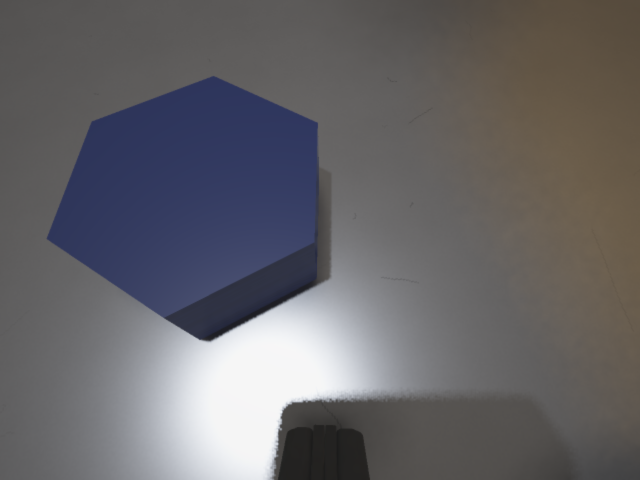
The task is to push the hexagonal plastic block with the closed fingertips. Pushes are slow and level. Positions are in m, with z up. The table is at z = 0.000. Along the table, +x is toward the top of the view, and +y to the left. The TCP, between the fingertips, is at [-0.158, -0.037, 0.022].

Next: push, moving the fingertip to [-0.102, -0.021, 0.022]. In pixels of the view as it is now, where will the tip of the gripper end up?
[267, 224]

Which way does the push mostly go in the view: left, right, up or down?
up

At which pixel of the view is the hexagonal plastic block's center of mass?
[207, 202]

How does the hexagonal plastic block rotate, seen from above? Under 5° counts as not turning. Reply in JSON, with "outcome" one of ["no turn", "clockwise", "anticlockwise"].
{"outcome": "anticlockwise"}

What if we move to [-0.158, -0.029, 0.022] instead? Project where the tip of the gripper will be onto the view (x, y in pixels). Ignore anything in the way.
[288, 444]

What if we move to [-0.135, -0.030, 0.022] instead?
[293, 341]
